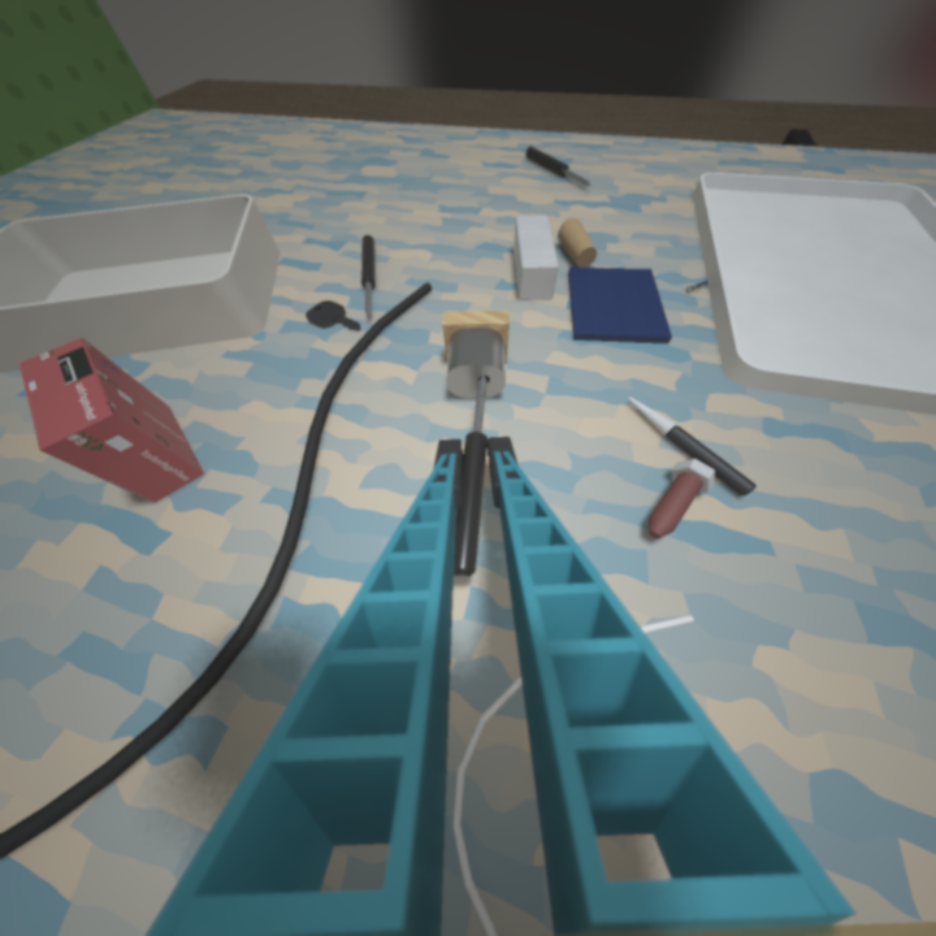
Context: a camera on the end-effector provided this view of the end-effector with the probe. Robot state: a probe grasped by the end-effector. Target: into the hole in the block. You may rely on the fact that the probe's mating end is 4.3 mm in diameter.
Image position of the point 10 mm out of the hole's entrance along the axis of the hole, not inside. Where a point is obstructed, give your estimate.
(484, 394)

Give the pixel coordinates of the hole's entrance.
(484, 379)

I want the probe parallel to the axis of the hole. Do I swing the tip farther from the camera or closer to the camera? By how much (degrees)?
2.4 degrees farther

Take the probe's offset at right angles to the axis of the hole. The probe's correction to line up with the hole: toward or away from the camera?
Away

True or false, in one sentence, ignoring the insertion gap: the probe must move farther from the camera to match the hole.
True, it must move farther from the camera.

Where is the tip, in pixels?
(483, 373)

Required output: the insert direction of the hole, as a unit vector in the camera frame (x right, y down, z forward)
[0.01, -0.87, 0.50]

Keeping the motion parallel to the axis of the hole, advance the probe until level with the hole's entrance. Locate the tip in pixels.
(483, 372)

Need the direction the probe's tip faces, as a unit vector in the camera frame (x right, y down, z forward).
[0.10, -0.88, 0.46]

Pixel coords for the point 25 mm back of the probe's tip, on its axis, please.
(479, 416)

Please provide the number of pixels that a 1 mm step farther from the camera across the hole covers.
1.5

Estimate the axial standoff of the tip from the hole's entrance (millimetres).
1.2
